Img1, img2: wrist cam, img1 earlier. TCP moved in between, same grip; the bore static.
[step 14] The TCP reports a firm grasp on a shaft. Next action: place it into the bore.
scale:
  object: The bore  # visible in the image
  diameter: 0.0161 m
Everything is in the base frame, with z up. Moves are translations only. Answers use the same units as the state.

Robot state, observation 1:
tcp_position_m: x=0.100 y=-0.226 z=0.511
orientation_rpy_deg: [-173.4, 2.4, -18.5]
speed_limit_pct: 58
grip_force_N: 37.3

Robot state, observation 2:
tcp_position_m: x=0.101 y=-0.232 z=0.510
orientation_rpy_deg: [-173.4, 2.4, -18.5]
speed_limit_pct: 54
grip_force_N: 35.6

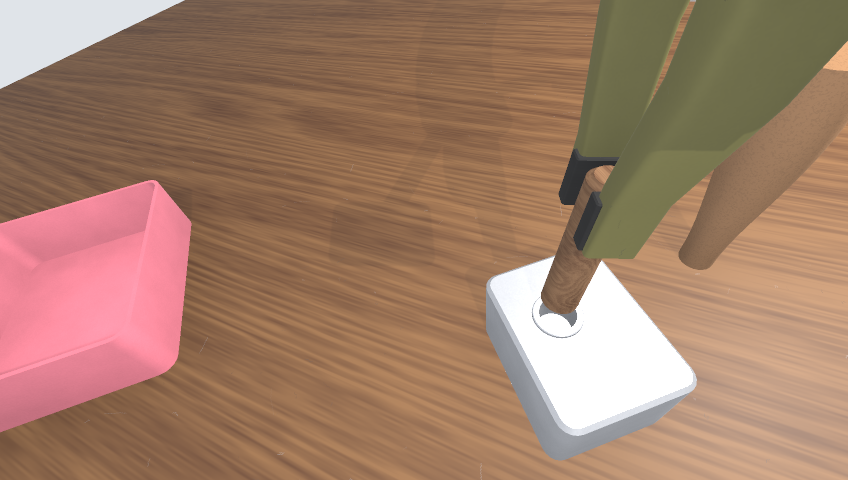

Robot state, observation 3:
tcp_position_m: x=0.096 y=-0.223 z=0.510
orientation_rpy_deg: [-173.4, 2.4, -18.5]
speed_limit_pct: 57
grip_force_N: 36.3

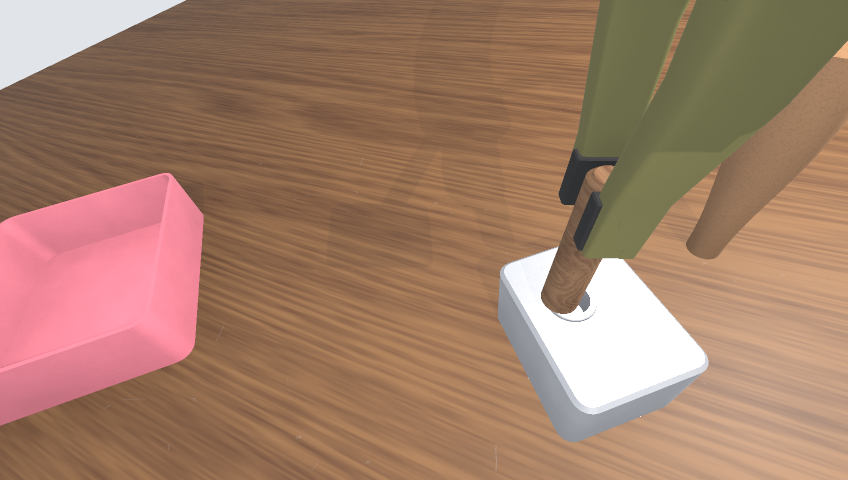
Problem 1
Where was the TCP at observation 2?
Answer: x=0.101 y=-0.232 z=0.510
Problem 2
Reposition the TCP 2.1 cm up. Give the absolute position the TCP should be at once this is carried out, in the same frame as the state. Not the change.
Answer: x=0.096 y=-0.223 z=0.531
